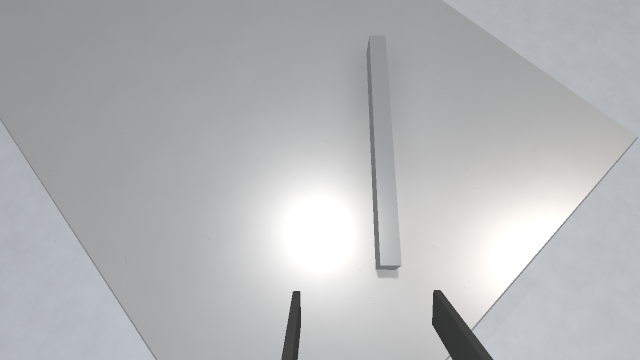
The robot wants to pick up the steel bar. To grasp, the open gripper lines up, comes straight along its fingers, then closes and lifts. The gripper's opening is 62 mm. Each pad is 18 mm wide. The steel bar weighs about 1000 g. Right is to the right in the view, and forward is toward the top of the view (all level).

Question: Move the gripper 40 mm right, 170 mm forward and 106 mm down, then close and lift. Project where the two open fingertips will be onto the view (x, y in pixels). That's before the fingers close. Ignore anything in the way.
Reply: (353, 119) and (419, 118)

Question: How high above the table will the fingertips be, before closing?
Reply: 52 mm

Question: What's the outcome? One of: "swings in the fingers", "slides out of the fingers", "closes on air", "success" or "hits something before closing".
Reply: closes on air
